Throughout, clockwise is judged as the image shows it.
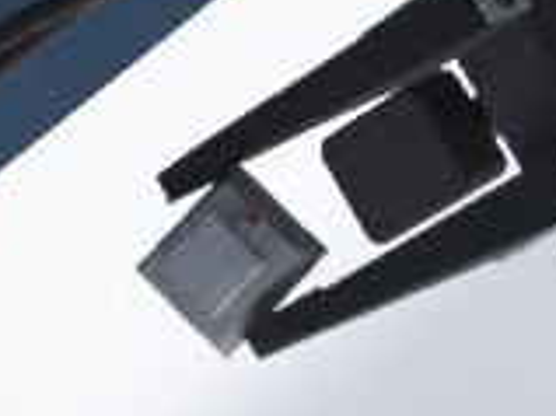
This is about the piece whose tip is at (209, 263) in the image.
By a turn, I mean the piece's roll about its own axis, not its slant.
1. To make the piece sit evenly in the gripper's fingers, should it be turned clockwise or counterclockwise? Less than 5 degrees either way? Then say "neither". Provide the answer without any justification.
Clockwise

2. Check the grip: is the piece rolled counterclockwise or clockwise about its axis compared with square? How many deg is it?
Counterclockwise, 16.0 degrees
